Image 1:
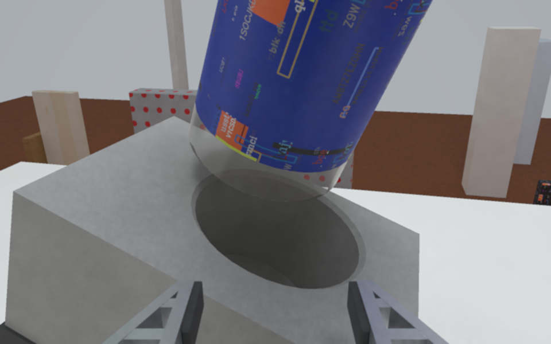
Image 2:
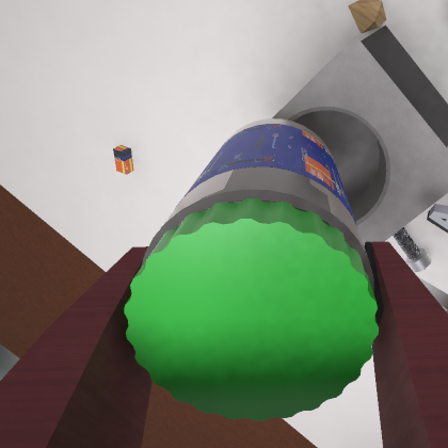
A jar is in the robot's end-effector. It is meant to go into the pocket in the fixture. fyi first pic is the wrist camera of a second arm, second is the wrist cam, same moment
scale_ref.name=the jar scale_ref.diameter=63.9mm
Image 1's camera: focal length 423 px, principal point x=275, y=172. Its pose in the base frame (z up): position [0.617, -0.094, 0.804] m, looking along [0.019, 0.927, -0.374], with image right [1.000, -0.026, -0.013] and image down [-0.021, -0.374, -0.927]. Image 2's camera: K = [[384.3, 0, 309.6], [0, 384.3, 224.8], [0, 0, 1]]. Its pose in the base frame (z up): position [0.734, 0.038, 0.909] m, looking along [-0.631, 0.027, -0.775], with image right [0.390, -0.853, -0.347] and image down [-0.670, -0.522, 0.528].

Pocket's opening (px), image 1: x=281, y=219
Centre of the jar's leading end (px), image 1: x=265, y=150
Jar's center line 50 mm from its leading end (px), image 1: x=307, y=37
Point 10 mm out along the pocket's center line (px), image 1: x=290, y=199
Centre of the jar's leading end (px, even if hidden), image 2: x=275, y=180
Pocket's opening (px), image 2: x=325, y=173
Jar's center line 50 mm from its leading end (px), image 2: x=270, y=218
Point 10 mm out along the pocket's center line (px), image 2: x=324, y=177
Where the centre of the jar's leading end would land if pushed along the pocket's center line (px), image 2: x=280, y=174
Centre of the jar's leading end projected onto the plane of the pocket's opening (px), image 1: x=253, y=182
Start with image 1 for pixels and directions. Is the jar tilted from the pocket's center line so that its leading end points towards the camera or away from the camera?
Away
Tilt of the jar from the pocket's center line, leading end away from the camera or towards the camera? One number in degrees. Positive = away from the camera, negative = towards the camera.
9
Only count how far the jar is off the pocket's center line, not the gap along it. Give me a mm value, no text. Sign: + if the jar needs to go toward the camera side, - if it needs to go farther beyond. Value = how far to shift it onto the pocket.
18.9
